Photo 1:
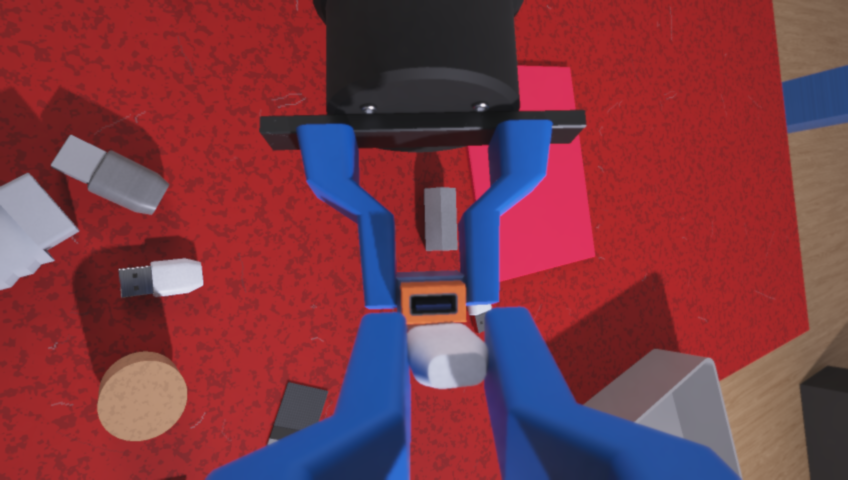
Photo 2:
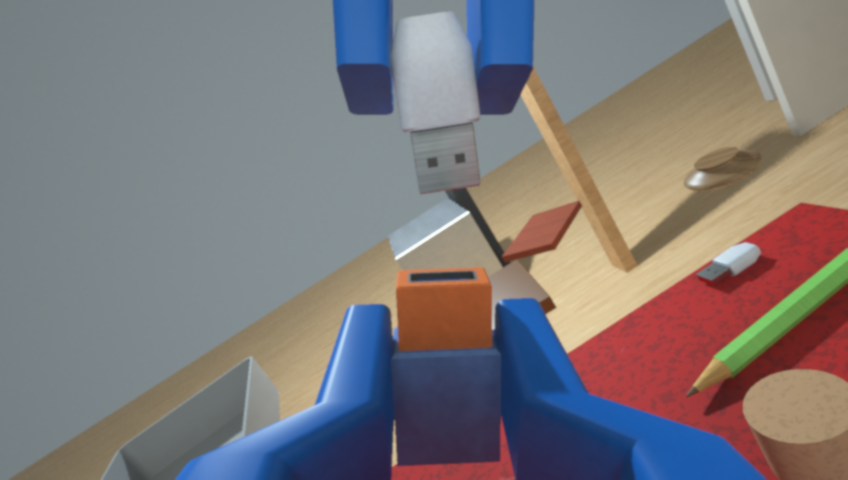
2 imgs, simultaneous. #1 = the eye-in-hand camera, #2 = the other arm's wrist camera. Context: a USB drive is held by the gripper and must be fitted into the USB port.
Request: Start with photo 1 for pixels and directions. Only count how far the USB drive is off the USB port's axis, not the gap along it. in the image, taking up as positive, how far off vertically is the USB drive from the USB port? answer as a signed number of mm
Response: -4 mm
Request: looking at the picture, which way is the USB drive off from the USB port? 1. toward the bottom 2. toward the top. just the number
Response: 1
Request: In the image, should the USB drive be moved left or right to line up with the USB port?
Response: Right
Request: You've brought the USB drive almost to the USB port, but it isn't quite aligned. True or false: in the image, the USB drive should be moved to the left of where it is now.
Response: False
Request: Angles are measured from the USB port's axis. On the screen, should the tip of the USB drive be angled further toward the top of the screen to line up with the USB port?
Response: No
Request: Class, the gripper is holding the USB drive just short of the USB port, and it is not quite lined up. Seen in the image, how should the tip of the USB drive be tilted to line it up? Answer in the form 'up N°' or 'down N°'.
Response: down 2°
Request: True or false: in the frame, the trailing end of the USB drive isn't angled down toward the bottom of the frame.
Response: False
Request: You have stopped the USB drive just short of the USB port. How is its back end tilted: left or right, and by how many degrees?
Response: Right, 7°
